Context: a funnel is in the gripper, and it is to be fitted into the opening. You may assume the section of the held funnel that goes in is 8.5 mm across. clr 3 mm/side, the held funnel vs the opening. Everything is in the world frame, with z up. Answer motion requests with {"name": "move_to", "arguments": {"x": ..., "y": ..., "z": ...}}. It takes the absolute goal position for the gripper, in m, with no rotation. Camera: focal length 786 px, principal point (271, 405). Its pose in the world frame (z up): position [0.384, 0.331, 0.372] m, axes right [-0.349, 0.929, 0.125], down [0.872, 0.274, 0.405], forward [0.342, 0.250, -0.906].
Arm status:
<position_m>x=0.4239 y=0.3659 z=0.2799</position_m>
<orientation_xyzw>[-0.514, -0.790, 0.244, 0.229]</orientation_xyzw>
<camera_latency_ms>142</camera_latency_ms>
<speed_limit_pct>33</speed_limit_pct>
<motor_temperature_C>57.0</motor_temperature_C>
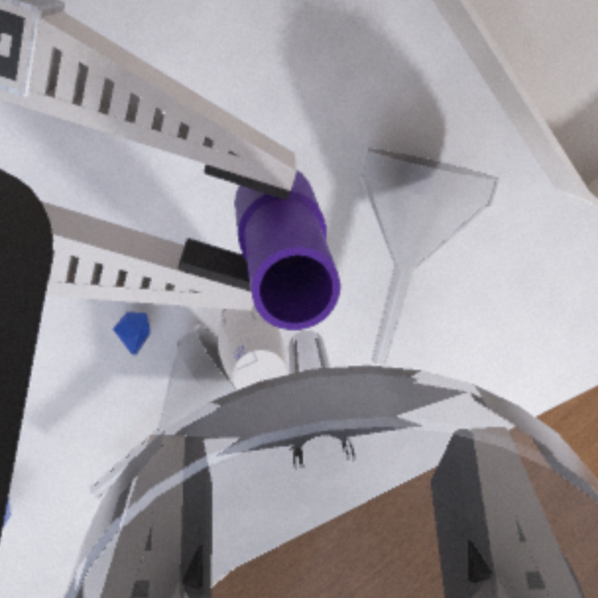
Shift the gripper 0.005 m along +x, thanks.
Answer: {"name": "move_to", "arguments": {"x": 0.4289, "y": 0.3659, "z": 0.2799}}
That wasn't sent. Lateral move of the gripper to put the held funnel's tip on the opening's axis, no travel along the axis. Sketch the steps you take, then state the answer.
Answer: Now at x=0.4239 y=0.3659 z=0.2799
Move by x=-0.0044 y=-0.0023 z=0.0006
x: 0.4239 - 0.0044 = 0.4195
y: 0.3659 - 0.0023 = 0.3636
z: 0.2799 + 0.0006 = 0.2805
Final answer: {"name": "move_to", "arguments": {"x": 0.4195, "y": 0.3636, "z": 0.2805}}
